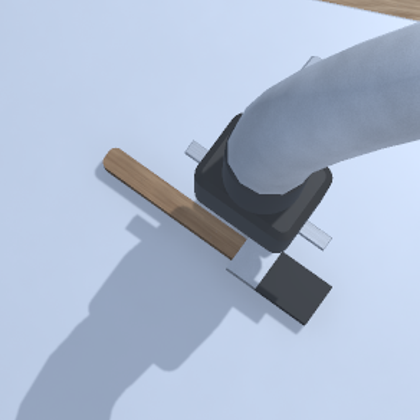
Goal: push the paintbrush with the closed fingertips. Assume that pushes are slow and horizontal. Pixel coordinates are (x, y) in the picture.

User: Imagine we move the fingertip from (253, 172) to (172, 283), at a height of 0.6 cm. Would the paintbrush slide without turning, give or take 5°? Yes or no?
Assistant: No
